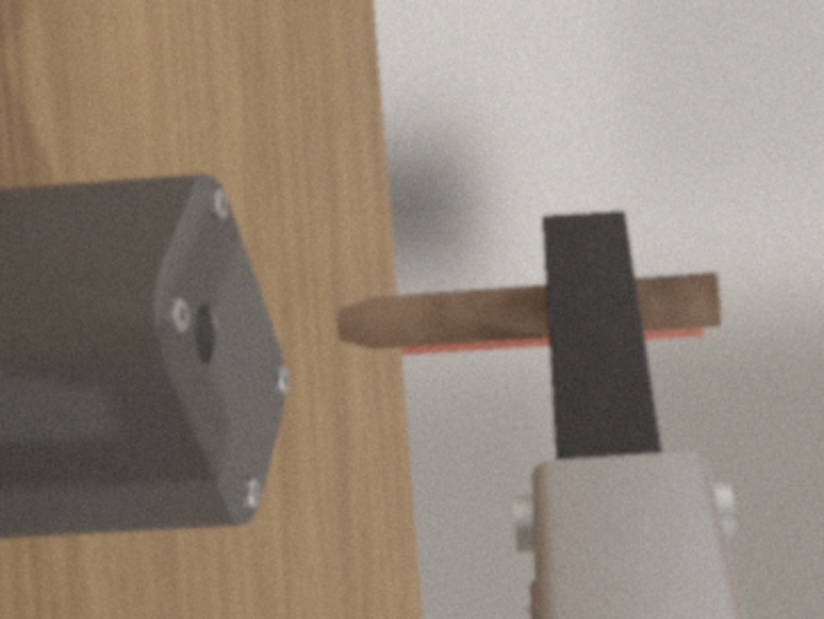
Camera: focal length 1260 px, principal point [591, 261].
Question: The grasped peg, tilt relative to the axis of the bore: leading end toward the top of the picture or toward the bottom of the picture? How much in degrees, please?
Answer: down, 0.2°
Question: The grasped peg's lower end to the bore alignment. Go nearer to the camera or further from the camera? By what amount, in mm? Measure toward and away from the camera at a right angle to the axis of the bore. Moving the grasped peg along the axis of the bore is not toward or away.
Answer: nearer, 0.9 mm
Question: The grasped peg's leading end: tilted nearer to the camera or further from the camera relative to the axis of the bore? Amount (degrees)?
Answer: further, 6.1°
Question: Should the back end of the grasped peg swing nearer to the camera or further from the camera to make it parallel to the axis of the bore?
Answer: further
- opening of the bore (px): [207, 334]
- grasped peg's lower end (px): [343, 325]
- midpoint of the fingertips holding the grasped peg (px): [586, 279]
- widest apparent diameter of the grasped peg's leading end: 34 px
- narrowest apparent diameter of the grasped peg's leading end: 12 px
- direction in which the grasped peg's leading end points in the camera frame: [-0.98, 0.07, 0.17]
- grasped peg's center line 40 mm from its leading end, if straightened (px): [649, 305]
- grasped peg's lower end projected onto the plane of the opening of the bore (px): [210, 333]
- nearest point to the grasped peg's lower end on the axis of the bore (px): [341, 326]
